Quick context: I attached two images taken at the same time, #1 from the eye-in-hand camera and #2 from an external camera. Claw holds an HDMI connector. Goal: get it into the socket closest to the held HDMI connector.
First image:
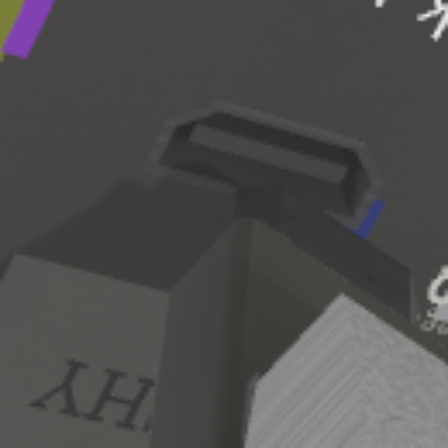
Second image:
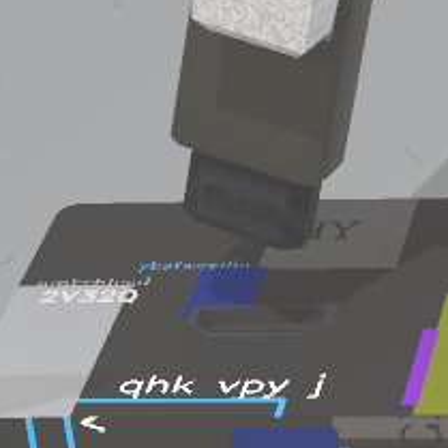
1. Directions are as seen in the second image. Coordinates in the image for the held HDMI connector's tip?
(243, 228)
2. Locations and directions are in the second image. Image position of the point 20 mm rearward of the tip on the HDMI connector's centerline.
(272, 58)
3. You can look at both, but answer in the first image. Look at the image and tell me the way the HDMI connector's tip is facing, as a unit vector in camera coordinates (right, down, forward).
[0.00, -0.46, 0.89]
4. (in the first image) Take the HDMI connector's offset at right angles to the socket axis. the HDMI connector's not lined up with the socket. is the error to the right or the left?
to the right
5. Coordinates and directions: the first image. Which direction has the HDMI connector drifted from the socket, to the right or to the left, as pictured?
It has drifted to the right.
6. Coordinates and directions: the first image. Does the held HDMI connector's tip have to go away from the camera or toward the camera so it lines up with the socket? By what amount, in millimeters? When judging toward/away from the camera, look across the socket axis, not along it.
Away, 1.0 mm
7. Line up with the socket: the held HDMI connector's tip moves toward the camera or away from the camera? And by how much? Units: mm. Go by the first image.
Away, 1.0 mm
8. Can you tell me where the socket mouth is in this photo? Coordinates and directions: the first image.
(272, 161)
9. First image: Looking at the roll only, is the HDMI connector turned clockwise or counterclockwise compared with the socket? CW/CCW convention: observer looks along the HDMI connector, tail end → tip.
Clockwise
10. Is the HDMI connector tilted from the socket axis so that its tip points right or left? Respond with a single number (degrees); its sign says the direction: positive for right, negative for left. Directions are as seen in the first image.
13
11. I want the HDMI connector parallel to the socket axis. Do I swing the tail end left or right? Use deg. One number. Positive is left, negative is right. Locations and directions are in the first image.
-13
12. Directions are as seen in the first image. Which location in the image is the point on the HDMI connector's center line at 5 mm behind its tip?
(321, 293)
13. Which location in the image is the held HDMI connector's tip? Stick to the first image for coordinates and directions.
(324, 249)
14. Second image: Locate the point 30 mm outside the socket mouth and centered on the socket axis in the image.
(225, 69)
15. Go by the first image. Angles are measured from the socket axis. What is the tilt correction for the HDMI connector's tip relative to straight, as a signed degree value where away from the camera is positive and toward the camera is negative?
-8°
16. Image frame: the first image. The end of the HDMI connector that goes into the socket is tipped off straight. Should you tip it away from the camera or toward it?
toward
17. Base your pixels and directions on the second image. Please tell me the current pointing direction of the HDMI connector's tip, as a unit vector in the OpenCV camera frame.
[-0.15, 0.90, 0.41]
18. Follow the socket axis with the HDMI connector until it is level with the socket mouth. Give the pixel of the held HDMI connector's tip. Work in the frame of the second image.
(256, 327)
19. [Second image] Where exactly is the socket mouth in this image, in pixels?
(259, 320)
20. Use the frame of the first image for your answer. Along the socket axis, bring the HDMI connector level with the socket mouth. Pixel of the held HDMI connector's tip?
(281, 143)
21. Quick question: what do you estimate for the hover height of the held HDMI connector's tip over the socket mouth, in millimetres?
12.0 mm
